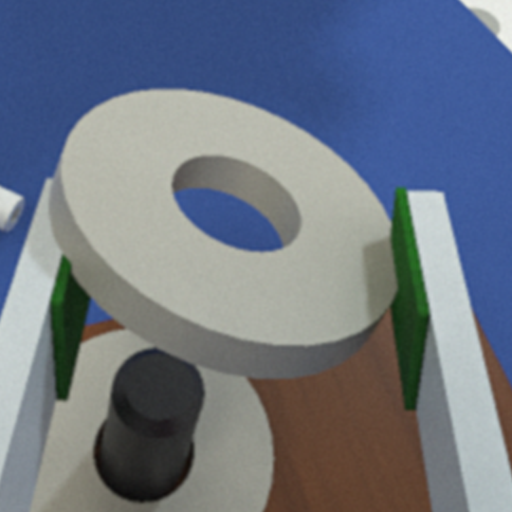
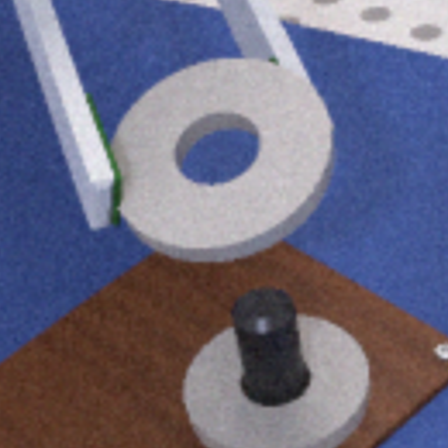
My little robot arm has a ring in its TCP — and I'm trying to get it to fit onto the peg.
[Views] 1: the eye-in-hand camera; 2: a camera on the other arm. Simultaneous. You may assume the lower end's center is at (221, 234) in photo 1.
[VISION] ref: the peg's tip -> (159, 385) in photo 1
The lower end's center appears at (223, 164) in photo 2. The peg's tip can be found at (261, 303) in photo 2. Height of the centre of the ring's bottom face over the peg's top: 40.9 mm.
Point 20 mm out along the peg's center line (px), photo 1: (174, 323)
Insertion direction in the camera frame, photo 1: [-0.18, 0.69, 0.70]
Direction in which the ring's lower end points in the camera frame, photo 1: [-0.37, 0.82, 0.44]
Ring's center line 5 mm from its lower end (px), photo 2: (218, 150)
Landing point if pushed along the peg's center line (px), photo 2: (250, 313)
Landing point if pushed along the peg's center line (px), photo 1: (182, 377)
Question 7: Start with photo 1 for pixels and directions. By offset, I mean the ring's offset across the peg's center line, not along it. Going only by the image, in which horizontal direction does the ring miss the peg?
Rightward
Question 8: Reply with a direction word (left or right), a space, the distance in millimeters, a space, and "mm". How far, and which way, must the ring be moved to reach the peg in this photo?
left 3.1 mm
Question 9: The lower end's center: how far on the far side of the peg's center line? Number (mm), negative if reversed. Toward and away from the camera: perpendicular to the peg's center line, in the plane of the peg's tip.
2.1
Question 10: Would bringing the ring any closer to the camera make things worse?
No
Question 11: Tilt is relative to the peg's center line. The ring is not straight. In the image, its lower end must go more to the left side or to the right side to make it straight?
right
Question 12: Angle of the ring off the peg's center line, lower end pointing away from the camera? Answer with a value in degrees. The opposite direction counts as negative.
-18
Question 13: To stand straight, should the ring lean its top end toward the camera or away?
toward
